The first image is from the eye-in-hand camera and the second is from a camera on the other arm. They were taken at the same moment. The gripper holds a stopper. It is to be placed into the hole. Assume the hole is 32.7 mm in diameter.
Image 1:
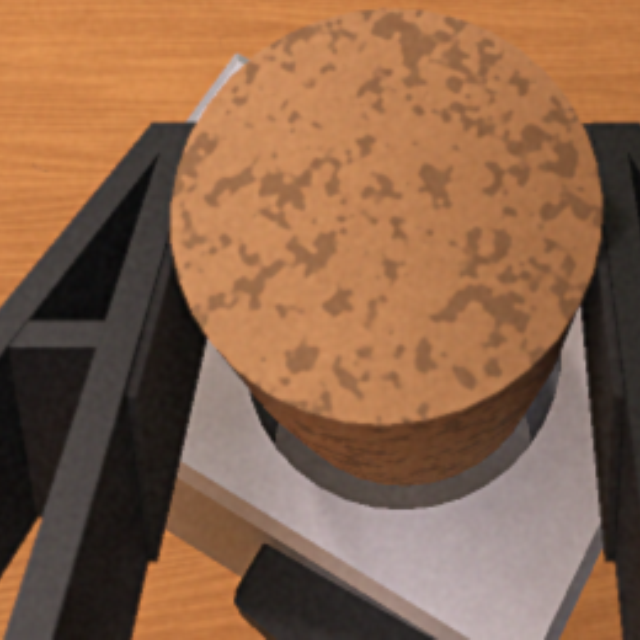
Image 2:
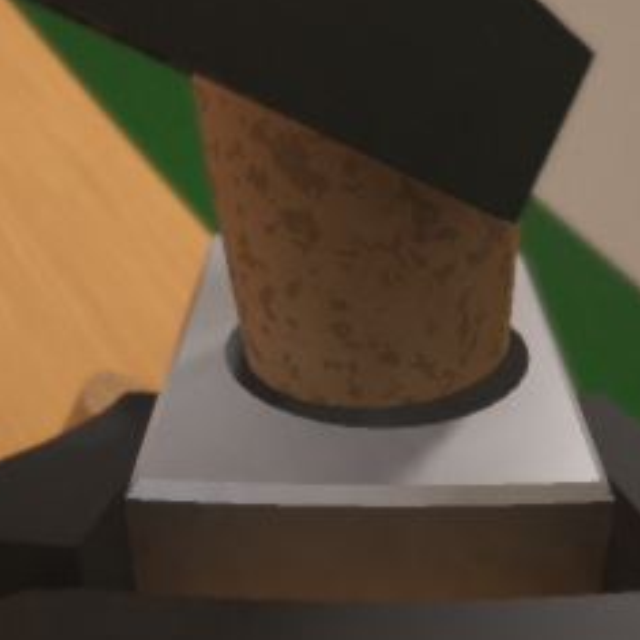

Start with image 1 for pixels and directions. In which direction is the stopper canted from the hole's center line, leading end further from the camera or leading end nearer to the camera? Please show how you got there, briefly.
If it were straight, the stopper would be seen about 18° from end-on
It's seen about 14° from end-on
Its rear end leans 18 - 14 = 4° nearer to the camera, so its leading end points further from the camera
Answer: further
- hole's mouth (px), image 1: [403, 344]
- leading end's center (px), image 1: [406, 342]
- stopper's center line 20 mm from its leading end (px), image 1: [399, 287]
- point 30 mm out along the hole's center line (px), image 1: [404, 235]
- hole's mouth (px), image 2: [377, 348]
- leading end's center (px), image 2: [377, 340]
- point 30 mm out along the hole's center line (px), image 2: [383, 73]
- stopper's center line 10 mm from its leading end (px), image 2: [372, 253]
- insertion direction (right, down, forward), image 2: [-0.01, 0.96, 0.29]
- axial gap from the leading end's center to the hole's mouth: 1.1 mm
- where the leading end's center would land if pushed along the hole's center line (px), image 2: [376, 349]
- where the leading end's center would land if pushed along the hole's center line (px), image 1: [406, 346]
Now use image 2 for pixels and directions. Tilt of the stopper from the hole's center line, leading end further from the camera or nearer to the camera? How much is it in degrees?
0°
